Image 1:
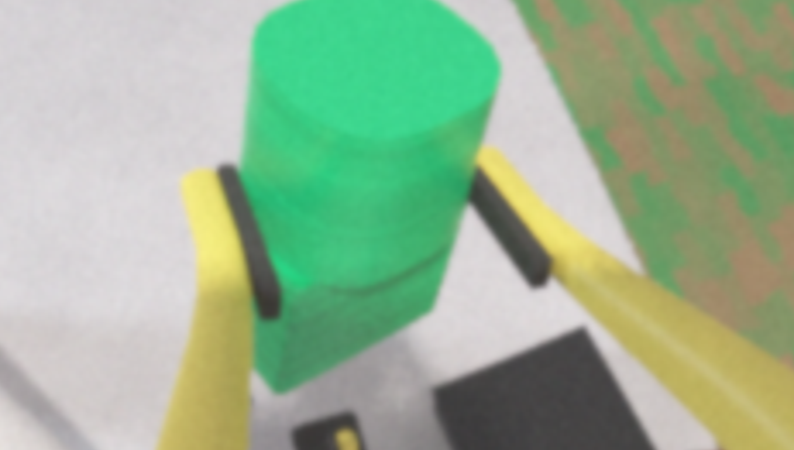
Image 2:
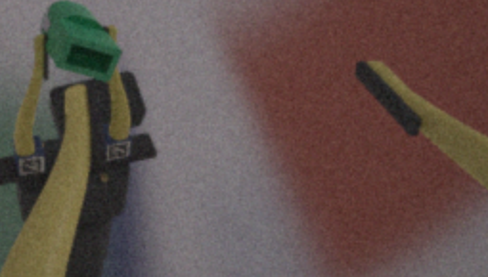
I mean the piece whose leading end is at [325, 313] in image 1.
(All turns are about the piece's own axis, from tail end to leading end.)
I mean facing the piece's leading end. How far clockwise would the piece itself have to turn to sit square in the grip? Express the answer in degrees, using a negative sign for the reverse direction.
-24.7
